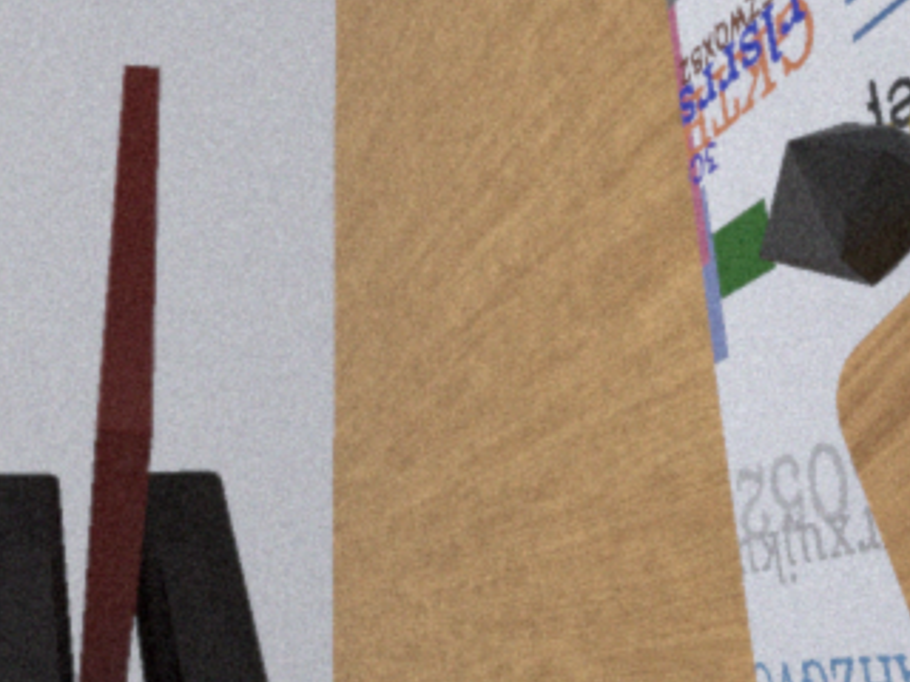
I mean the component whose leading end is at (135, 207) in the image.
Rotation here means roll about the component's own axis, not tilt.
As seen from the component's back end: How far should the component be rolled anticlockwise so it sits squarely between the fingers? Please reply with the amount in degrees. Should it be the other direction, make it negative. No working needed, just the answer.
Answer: -8.1

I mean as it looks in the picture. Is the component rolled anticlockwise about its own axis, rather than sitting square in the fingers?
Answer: No
